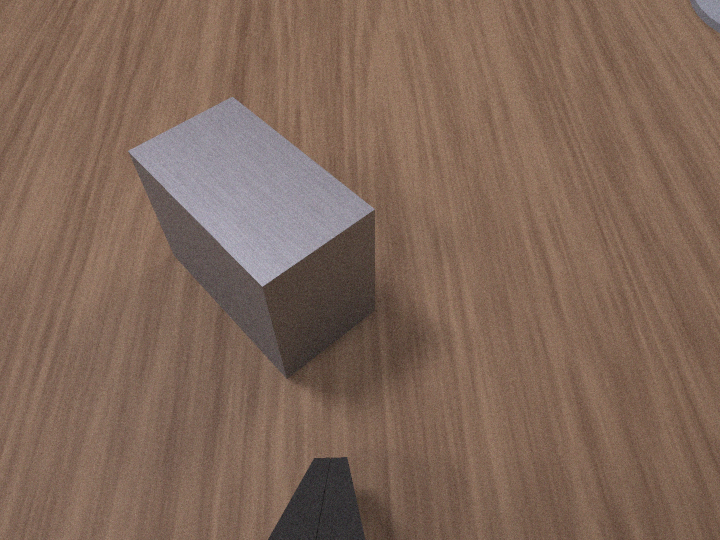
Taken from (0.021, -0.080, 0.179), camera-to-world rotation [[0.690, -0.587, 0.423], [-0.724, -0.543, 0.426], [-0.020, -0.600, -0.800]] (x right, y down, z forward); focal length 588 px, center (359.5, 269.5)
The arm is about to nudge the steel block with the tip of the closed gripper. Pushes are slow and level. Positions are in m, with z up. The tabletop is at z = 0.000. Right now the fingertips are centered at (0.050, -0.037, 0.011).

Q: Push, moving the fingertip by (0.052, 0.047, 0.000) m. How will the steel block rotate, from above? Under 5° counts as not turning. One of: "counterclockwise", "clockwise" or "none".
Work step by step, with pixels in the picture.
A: The push goes from (331, 483) to (343, 280).
In the picture, it goes mostly up.
The center of mass is at (259, 235). Projected to the push's height, it's at (266, 264).
The push's line passes right of the center of mass.
Pushing up, right of the center of mass, turns it counterclockwise.
Answer: counterclockwise

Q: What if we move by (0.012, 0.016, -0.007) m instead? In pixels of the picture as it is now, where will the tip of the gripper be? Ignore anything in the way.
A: (323, 426)

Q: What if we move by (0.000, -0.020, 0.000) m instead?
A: (384, 536)

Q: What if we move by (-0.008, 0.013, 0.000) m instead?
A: (279, 473)

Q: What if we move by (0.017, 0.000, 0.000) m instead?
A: (373, 440)
